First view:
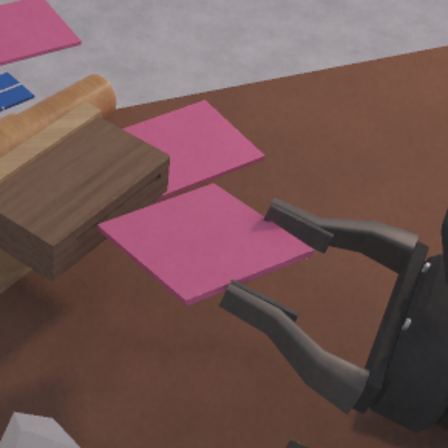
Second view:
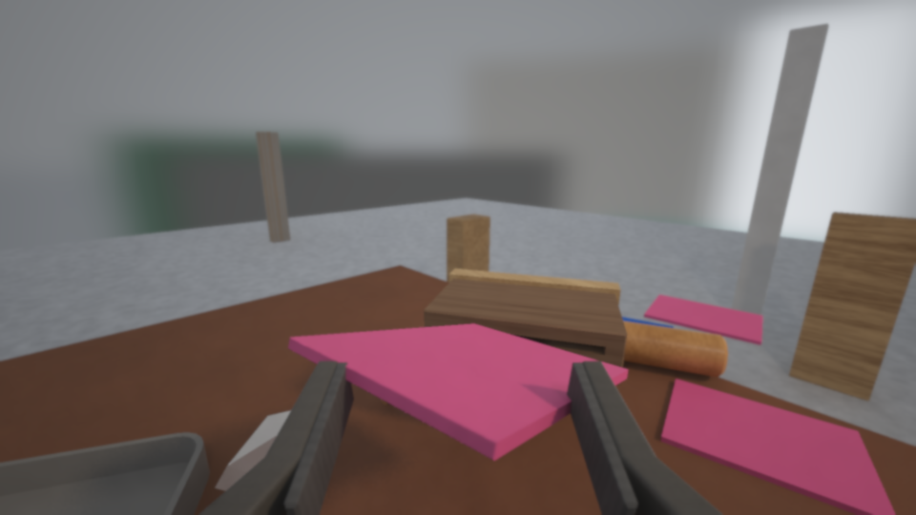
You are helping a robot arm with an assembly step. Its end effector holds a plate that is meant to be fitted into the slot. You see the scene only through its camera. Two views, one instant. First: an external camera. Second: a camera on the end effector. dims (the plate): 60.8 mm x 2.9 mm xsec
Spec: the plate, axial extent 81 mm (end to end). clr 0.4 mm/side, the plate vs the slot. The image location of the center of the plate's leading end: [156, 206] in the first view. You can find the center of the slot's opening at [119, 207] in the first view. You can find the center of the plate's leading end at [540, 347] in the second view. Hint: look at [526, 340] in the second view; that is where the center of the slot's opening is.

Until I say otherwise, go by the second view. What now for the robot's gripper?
Swing the plate's tail end 24.0 degrees right and 16.3 degrees away from the camera, pivoting on its leading end. Move the plate 5.7 mm left and 7.2 mm away from the camera. Then push it straight in.
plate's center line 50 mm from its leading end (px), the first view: [212, 247]
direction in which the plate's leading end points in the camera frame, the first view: [-0.47, -0.30, 0.83]
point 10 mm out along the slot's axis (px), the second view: [524, 352]
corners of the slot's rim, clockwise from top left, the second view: [456, 327], [606, 346], [605, 355], [455, 334]
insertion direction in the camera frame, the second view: [0.28, -0.26, 0.93]
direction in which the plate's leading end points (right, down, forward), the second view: [0.60, 0.10, 0.79]
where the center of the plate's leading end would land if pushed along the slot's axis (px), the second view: [543, 328]
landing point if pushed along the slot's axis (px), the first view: [129, 190]
